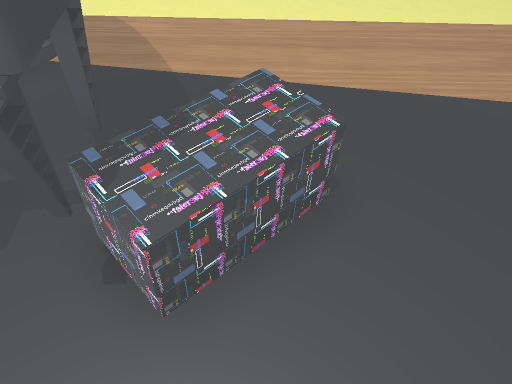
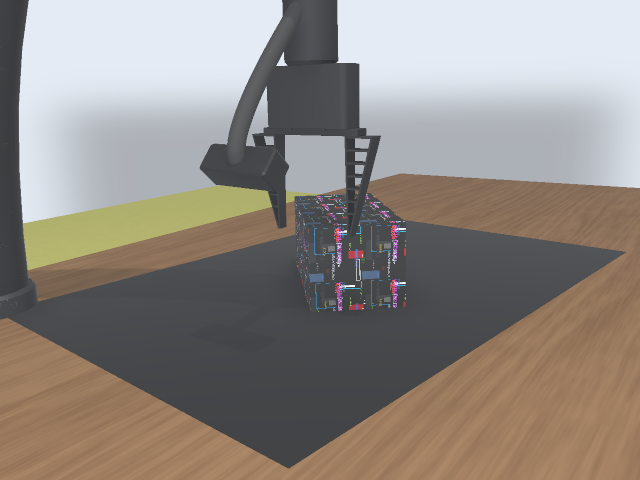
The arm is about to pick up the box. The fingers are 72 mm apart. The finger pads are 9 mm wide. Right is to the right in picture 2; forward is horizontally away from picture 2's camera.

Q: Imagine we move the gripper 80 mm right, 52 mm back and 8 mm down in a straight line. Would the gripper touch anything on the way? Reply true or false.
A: true
